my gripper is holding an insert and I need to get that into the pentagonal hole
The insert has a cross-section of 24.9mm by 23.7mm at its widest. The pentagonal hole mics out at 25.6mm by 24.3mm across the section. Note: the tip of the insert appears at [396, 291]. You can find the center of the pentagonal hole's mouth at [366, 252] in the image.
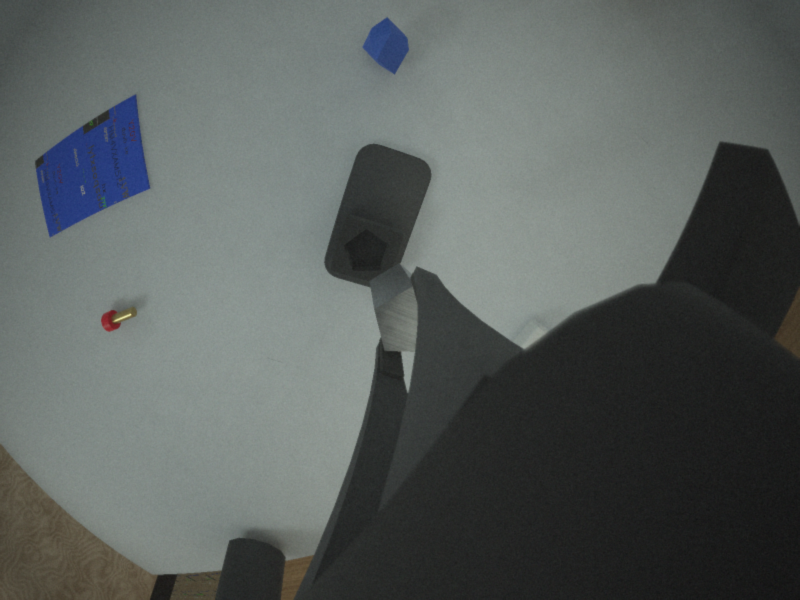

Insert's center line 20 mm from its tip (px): [402, 304]
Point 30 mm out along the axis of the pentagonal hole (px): [365, 267]
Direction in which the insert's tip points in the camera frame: [-0.12, -0.30, 0.95]
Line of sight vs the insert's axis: 16 deg
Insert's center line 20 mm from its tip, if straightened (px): [400, 309]
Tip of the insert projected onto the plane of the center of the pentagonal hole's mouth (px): [390, 264]
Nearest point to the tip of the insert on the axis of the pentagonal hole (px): [365, 276]
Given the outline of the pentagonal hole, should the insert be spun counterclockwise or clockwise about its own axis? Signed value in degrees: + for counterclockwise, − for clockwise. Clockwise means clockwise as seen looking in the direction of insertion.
+5
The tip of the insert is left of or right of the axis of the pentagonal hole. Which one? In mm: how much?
13.0 mm right
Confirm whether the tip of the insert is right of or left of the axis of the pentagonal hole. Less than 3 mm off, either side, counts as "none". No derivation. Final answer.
Right
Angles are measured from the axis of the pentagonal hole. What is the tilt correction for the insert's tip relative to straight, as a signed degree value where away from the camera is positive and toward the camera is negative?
-5°
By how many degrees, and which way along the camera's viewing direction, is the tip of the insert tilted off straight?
5° away from the camera
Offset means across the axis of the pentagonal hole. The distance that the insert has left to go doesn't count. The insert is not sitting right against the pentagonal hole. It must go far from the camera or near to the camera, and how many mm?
Near to the camera, by 8.5 mm.
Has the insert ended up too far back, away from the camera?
Yes
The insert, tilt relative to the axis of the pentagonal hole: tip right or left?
Left
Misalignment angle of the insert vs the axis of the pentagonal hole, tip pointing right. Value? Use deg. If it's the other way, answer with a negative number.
-3
